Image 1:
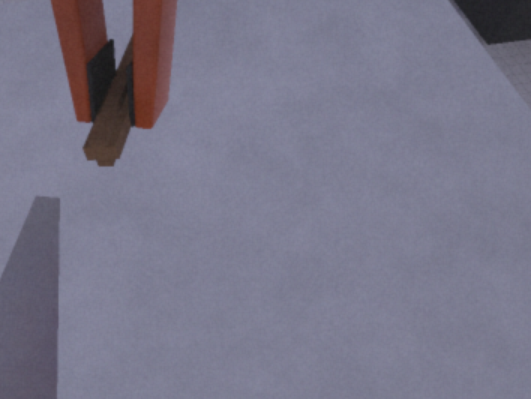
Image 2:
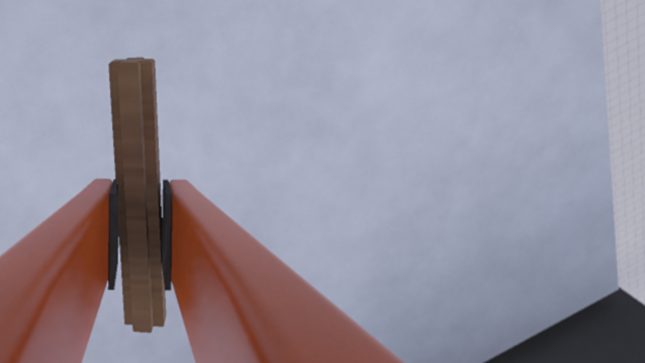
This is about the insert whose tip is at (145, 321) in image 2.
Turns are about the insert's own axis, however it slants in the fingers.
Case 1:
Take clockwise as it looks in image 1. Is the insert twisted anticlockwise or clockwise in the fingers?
Anticlockwise

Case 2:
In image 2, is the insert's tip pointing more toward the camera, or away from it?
Away

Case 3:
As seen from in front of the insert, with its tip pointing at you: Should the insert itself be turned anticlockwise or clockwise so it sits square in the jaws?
Clockwise
